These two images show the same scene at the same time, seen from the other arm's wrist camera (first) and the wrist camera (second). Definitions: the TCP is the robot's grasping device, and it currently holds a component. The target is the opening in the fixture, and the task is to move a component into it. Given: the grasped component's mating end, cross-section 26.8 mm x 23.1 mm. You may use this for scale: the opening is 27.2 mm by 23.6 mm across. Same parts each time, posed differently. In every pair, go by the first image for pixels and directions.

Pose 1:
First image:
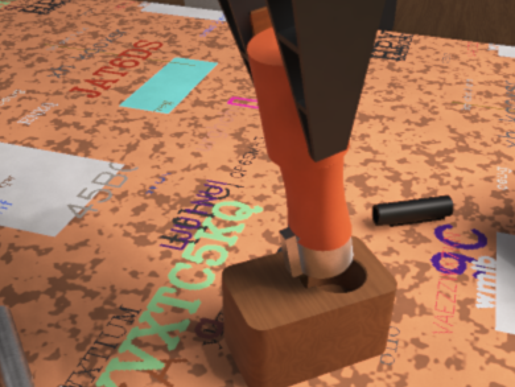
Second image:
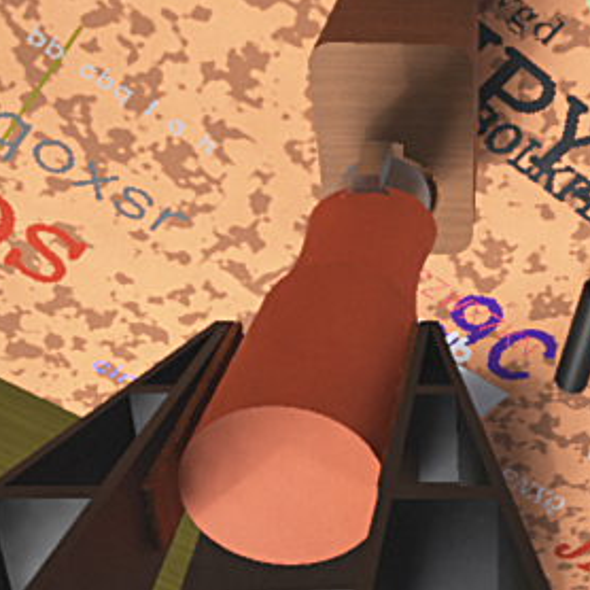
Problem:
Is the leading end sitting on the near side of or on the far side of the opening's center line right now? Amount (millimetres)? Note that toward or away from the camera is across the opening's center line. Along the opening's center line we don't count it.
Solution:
4.0 mm to the near side
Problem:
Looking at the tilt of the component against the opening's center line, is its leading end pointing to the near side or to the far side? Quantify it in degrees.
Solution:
6 degrees to the far side
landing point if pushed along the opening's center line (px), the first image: [322, 277]
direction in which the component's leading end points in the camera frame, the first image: [0.14, 0.75, 0.65]

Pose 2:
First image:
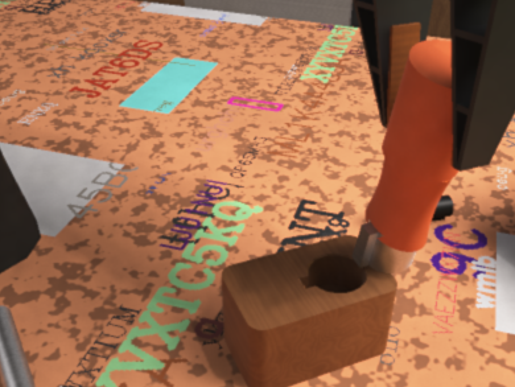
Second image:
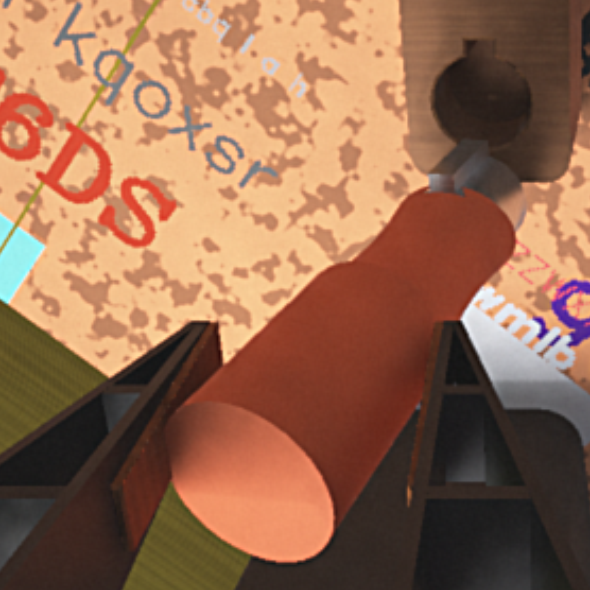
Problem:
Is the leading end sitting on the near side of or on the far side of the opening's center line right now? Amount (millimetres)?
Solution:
13.0 mm to the far side
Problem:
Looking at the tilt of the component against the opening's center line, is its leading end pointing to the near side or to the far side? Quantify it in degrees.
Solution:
9 degrees to the far side
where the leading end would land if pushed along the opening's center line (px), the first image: [384, 258]
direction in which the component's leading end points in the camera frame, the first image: [-0.12, 0.69, 0.71]
